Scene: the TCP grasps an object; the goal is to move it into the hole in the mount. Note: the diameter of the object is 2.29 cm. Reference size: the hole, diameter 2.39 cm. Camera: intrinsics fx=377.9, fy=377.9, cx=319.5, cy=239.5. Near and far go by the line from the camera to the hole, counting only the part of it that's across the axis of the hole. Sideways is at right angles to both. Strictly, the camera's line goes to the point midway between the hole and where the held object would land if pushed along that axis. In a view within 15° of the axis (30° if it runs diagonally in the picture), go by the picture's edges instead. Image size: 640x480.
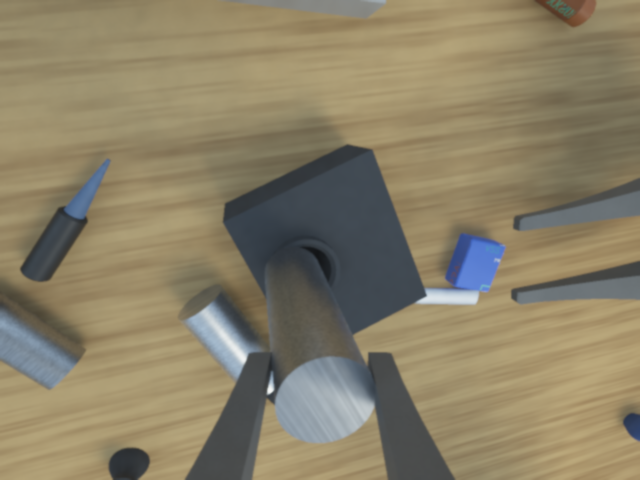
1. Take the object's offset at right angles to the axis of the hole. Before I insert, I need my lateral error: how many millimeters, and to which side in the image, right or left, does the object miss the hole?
5.1 mm, left

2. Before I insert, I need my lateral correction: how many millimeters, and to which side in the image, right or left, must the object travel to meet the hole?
5.1 mm, right

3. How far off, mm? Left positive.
5.1 mm

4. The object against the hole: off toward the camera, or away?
toward the camera

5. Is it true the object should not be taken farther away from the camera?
No

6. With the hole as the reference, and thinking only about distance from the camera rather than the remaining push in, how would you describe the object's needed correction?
Further from the camera

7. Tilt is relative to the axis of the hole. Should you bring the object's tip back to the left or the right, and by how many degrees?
The left, 2.2°

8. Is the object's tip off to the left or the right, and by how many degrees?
The right, 2.2°

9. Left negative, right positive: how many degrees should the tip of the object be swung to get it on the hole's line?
-2.2°
